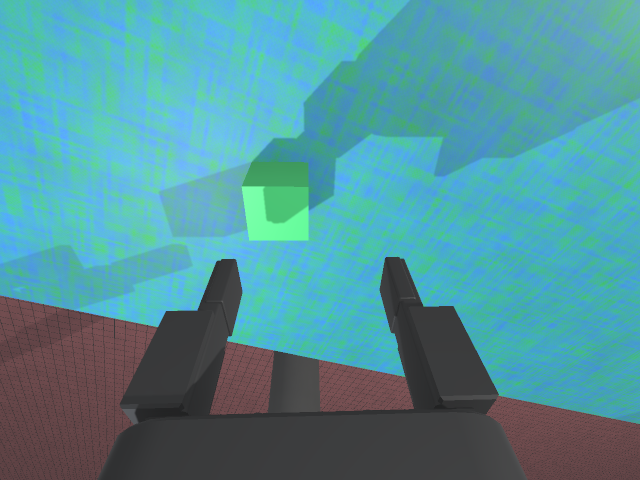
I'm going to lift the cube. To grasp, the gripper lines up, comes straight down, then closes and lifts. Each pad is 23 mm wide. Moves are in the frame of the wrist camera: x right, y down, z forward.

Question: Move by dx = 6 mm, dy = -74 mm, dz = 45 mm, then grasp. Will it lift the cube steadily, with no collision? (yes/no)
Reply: no
